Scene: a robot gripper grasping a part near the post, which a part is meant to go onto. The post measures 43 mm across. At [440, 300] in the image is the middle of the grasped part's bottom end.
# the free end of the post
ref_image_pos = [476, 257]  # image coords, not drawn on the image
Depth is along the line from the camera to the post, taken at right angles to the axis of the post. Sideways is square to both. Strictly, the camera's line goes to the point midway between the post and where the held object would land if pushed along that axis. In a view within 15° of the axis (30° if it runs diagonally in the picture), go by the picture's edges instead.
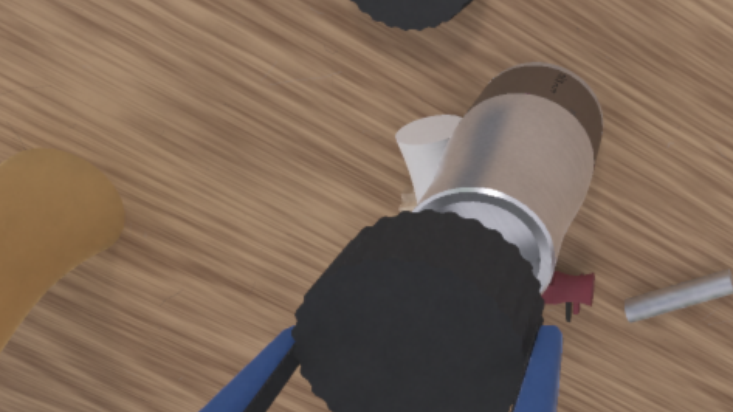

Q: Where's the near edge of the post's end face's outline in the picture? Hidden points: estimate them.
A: [504, 199]
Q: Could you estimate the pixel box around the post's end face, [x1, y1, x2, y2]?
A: [401, 192, 550, 317]
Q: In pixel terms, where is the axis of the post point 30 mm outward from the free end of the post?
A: [437, 340]
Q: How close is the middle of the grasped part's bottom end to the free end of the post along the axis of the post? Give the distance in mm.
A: 24.9 mm
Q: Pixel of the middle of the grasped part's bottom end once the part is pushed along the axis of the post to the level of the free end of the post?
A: [472, 235]
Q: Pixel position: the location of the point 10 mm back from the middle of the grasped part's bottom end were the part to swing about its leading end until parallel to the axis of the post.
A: [424, 332]
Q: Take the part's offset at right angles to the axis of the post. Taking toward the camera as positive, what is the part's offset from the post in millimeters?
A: 6.0 mm
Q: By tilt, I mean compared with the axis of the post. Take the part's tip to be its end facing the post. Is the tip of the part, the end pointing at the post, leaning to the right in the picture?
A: Yes
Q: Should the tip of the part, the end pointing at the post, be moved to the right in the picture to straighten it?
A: No
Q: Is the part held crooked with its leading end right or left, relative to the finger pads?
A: Right
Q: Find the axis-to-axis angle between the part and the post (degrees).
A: 2
